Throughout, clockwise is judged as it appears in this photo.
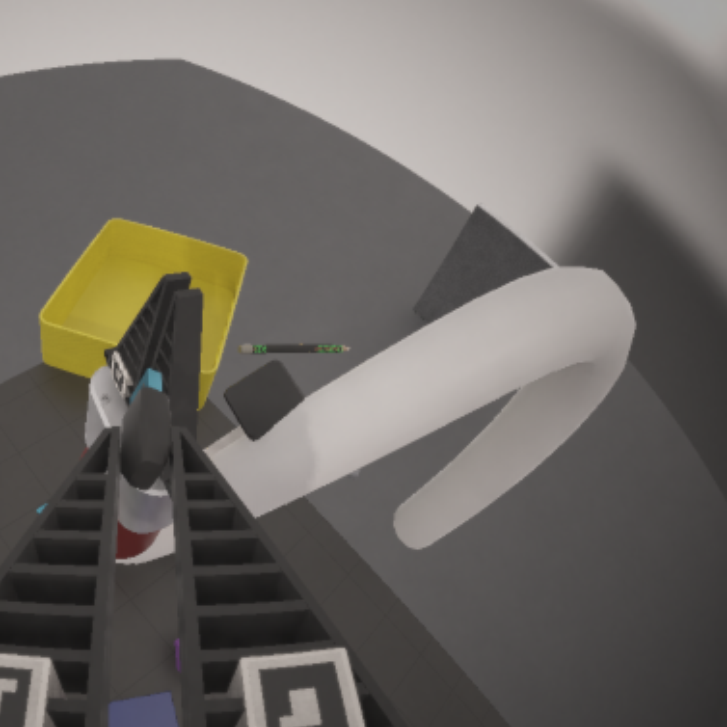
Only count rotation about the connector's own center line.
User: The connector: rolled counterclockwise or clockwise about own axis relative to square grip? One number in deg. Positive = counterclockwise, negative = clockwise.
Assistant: -27

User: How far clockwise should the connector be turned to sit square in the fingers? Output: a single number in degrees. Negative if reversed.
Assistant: -27

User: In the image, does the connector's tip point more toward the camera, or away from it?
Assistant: away
